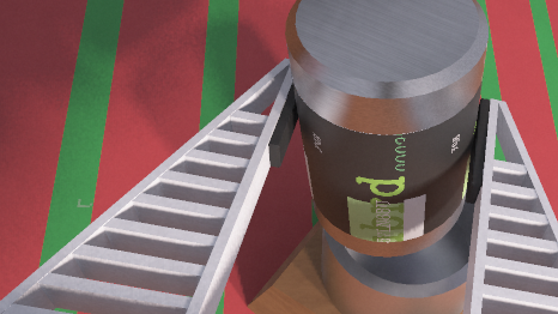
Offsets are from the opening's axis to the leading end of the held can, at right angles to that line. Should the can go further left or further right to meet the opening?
right
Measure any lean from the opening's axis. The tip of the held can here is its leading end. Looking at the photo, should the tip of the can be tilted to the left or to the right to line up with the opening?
To the left.
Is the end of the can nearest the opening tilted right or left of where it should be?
right
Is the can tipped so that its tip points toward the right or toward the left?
Its tip points toward the right.
